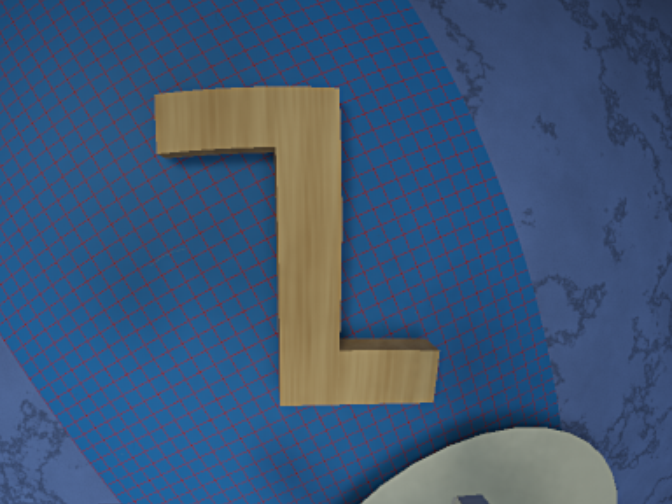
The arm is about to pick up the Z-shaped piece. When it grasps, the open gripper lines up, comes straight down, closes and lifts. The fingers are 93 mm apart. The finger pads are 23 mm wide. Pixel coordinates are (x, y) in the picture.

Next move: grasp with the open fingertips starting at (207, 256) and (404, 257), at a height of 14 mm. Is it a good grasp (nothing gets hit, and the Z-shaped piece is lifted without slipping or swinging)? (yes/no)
yes
